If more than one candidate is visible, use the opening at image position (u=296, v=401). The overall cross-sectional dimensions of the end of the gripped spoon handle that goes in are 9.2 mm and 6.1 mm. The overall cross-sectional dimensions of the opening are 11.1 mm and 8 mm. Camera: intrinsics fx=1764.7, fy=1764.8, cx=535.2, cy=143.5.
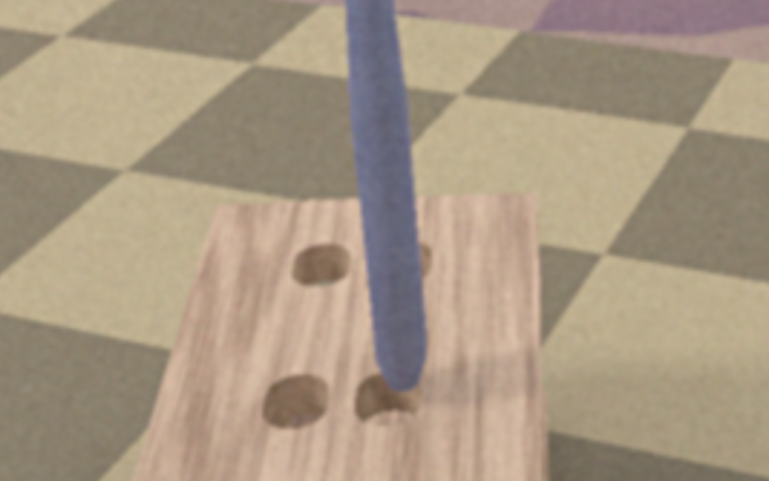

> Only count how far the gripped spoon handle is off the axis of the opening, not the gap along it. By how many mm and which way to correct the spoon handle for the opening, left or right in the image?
13.2 mm left
